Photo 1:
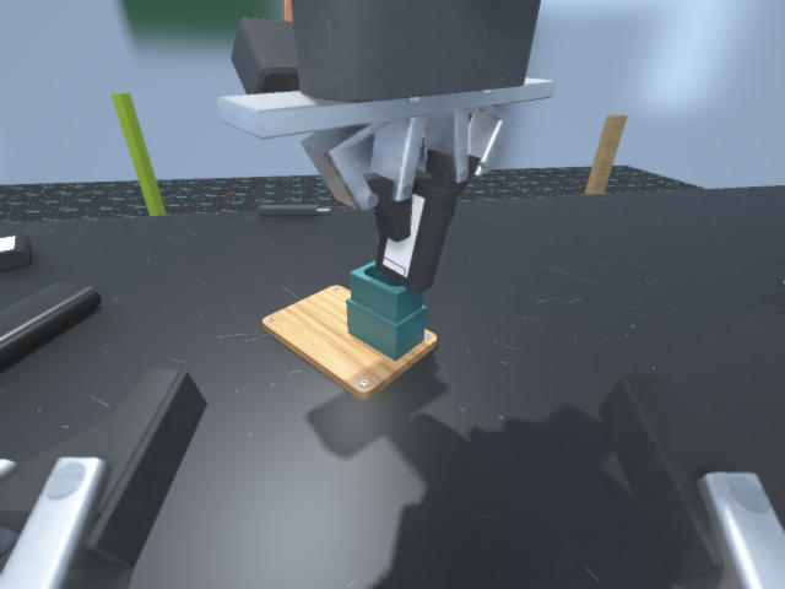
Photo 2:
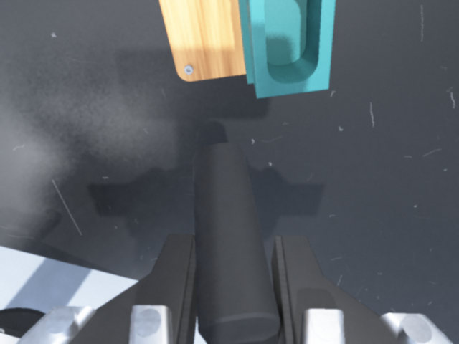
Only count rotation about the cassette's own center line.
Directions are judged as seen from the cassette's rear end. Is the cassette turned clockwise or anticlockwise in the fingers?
anticlockwise
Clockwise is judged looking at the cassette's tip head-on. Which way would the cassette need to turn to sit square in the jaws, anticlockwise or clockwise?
anticlockwise
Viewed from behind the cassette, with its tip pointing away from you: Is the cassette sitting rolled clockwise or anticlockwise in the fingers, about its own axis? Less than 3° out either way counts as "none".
anticlockwise
